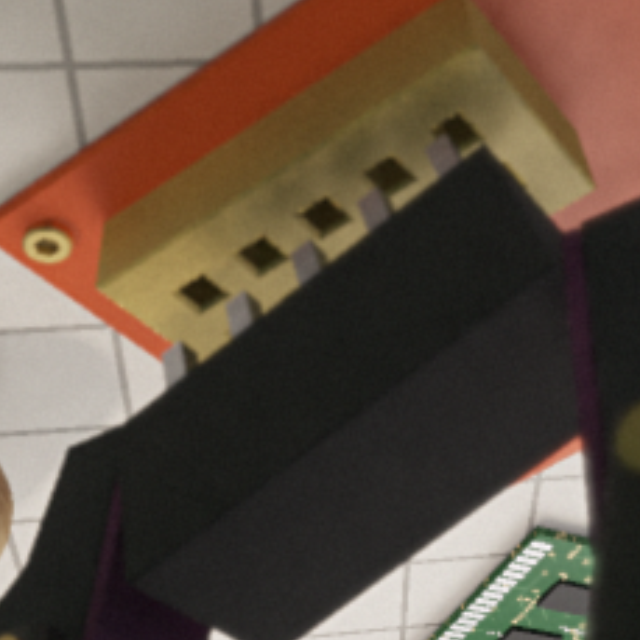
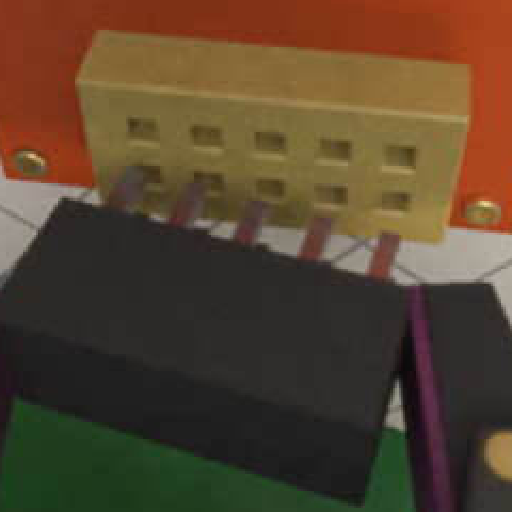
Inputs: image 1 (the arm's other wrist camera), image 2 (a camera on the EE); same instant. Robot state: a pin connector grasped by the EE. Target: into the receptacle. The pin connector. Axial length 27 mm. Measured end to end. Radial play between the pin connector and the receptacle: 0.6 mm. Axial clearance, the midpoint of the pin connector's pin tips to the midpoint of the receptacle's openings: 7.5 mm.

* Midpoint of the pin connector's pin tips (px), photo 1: (334, 276)
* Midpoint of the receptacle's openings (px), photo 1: (347, 240)
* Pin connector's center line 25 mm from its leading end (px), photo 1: (396, 464)
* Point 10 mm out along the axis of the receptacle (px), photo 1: (354, 310)
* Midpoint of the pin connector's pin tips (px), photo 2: (260, 228)
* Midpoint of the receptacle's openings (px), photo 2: (268, 169)
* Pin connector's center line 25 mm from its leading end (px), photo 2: (182, 399)
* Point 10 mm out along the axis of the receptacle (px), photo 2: (256, 228)
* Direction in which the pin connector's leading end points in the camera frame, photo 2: [0.31, -0.69, 0.66]
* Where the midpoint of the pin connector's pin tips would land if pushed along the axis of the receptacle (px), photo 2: (269, 184)
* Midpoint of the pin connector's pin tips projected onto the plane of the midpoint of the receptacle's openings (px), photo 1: (329, 224)
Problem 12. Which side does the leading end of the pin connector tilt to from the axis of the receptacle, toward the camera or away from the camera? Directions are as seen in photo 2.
Toward
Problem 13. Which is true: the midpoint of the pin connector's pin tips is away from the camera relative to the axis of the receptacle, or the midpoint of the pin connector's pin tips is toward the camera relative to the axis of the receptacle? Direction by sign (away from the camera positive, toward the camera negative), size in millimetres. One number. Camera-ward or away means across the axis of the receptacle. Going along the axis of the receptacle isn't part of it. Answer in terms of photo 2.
2.8
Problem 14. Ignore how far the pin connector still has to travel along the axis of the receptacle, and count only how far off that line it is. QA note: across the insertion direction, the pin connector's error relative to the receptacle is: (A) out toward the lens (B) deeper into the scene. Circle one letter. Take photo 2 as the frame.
B
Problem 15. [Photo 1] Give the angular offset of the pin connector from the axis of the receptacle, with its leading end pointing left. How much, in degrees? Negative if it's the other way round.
8.3
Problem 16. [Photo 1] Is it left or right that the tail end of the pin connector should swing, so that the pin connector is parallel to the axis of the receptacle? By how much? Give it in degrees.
Left, 8.3 deg
